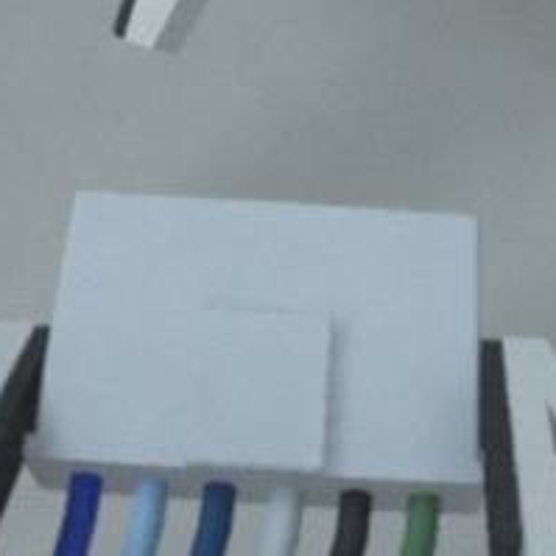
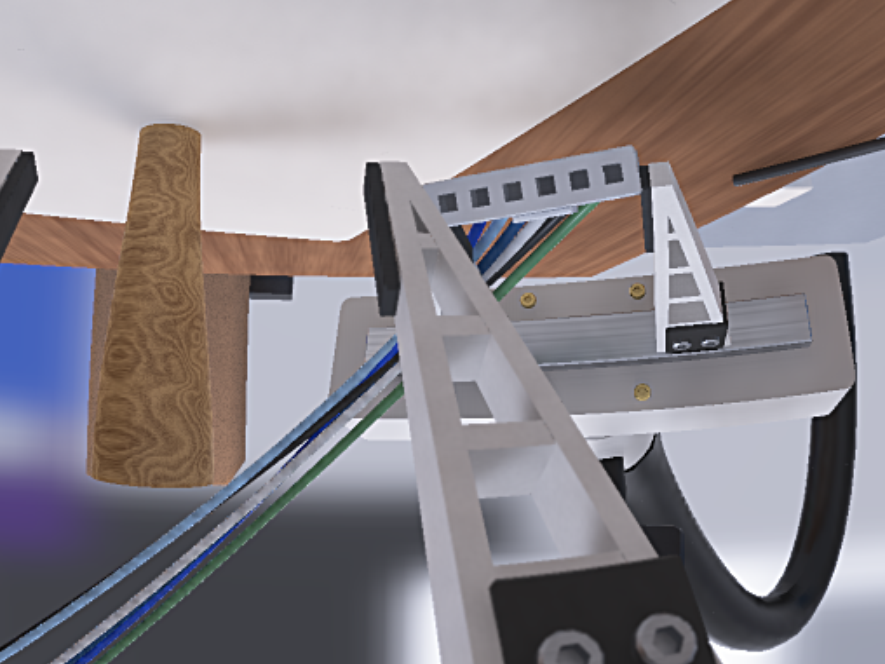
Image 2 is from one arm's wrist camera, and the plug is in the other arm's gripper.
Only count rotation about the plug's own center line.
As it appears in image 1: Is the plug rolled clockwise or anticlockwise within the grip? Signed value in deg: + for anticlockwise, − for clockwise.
-4
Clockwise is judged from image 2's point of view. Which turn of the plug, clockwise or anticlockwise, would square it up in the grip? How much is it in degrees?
4 degrees clockwise
